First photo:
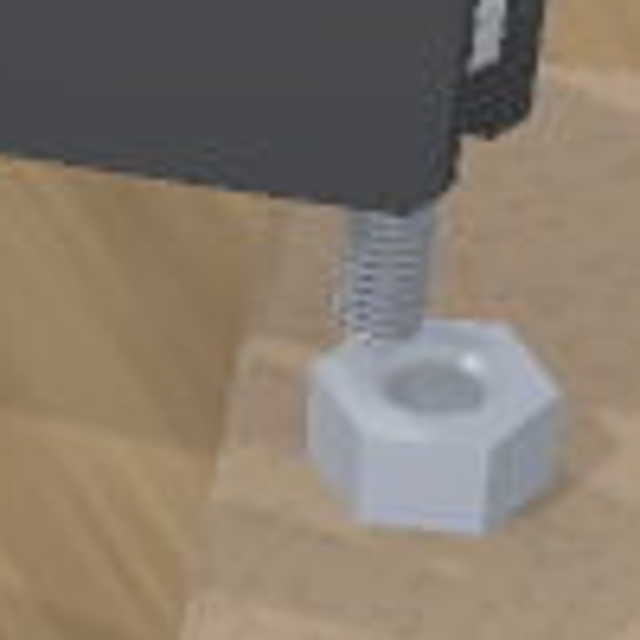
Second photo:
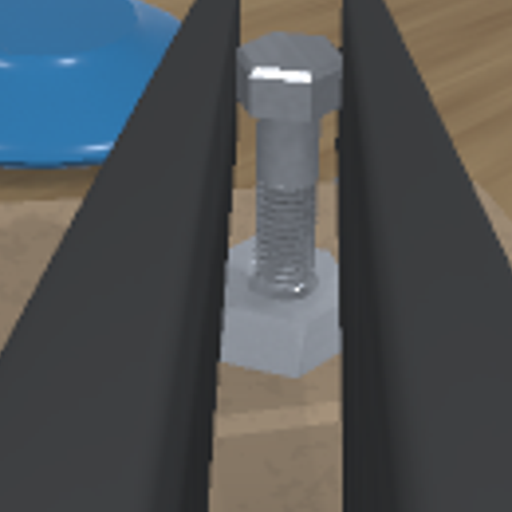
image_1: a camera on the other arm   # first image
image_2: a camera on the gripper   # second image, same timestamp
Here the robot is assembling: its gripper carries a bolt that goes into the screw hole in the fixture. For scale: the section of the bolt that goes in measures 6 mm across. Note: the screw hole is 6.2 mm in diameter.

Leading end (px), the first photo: (378, 321)
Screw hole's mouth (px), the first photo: (435, 379)
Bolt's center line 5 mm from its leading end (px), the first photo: (386, 252)
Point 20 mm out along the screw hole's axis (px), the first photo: (457, 110)
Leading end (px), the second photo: (284, 276)
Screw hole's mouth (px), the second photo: (279, 277)
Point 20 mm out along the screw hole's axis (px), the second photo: (306, 102)
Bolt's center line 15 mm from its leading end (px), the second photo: (288, 140)
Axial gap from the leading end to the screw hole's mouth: 3 mm
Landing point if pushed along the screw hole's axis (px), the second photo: (280, 301)
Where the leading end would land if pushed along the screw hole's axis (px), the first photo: (375, 361)
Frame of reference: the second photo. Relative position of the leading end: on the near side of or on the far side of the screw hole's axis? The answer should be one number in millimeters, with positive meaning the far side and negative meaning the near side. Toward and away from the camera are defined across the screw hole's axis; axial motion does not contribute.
-4
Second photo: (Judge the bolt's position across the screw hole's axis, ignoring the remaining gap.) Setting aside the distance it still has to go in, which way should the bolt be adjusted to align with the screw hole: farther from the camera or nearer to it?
Farther
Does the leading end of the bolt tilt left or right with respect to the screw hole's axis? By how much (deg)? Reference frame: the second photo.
6° right
